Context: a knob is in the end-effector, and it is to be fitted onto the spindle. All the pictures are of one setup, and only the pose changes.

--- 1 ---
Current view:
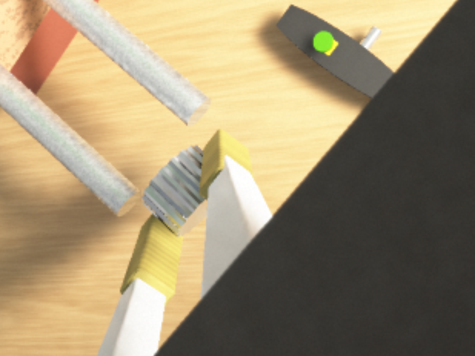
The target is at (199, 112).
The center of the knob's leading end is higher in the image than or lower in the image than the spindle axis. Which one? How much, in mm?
lower, 16.6 mm

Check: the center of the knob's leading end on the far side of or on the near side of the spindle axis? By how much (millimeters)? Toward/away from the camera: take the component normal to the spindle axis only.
far side, 9.2 mm

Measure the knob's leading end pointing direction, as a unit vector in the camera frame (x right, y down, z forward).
[-0.71, -0.68, 0.19]

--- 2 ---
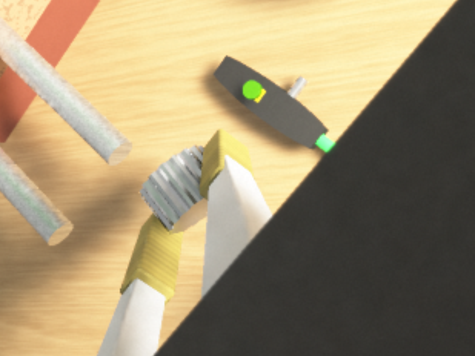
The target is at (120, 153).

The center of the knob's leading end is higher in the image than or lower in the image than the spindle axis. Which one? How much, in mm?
higher, 6.1 mm

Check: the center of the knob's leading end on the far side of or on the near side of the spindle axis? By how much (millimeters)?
near side, 2.6 mm

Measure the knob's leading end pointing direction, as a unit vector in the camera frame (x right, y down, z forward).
[-0.61, -0.75, 0.24]

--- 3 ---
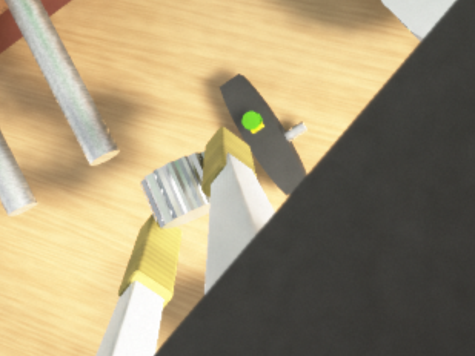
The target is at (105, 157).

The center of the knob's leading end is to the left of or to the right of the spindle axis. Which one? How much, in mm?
right, 15.4 mm

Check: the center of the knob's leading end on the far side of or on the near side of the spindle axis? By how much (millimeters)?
near side, 4.8 mm

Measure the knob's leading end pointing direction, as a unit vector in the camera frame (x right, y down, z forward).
[-0.41, -0.90, 0.17]

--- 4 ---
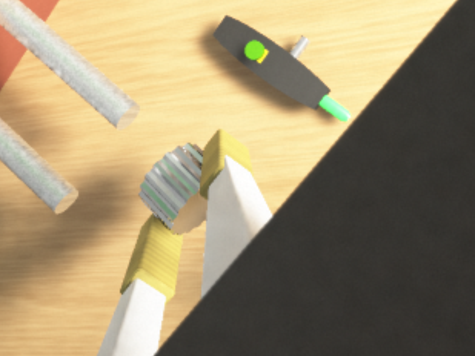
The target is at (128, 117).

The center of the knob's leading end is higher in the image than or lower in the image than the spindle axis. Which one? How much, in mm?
lower, 3.7 mm

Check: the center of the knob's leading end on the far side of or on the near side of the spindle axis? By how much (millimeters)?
far side, 2.4 mm

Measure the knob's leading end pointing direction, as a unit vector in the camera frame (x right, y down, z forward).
[-0.66, -0.65, 0.37]

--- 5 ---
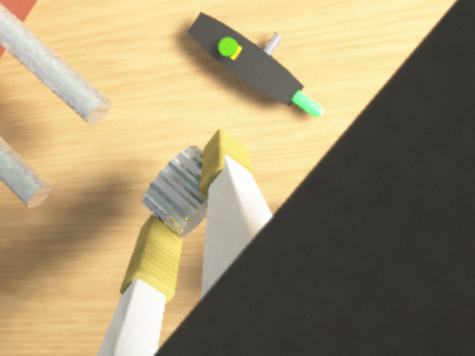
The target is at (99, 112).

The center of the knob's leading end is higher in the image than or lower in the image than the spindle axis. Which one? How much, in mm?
0.0 mm

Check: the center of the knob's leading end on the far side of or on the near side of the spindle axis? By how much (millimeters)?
0.0 mm

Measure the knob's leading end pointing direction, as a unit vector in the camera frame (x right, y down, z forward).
[-0.74, -0.65, 0.18]

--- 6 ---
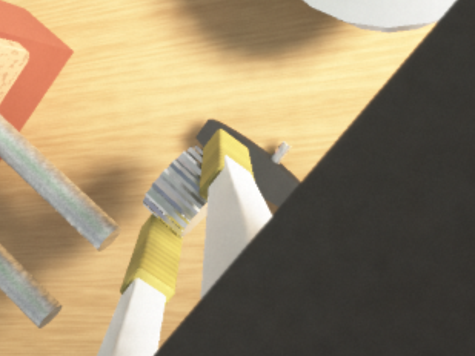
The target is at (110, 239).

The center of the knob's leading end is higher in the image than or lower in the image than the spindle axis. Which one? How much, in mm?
higher, 23.2 mm

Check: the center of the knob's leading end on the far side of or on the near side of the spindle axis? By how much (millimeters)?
near side, 9.4 mm

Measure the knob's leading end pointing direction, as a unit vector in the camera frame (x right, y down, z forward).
[-0.73, -0.67, 0.14]
